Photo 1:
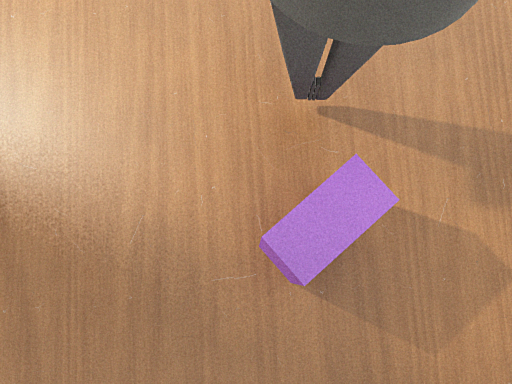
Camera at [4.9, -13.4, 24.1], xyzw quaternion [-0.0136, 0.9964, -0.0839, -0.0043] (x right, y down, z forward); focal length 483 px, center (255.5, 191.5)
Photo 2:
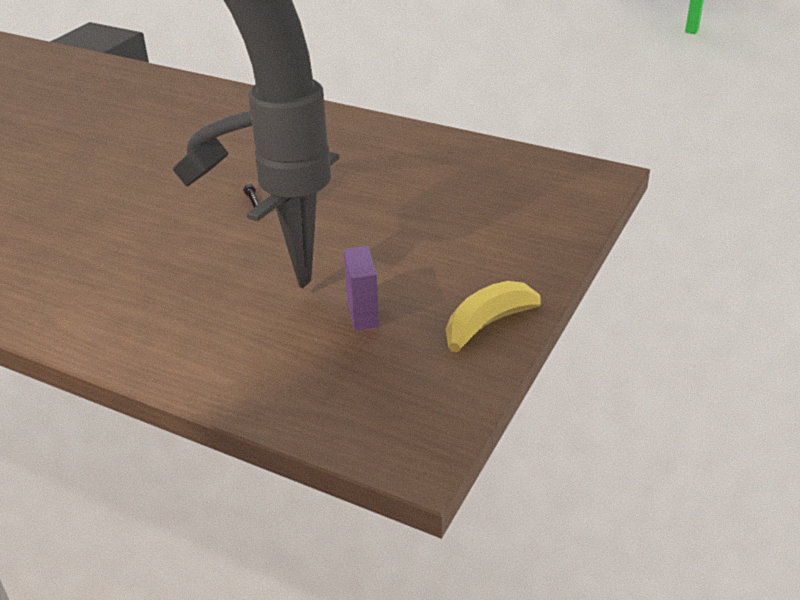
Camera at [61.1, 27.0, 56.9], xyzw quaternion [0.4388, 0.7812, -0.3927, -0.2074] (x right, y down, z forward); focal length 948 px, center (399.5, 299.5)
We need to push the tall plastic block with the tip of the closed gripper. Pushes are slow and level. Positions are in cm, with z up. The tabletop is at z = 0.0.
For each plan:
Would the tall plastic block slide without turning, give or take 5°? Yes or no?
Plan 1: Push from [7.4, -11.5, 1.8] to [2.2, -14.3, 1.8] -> No
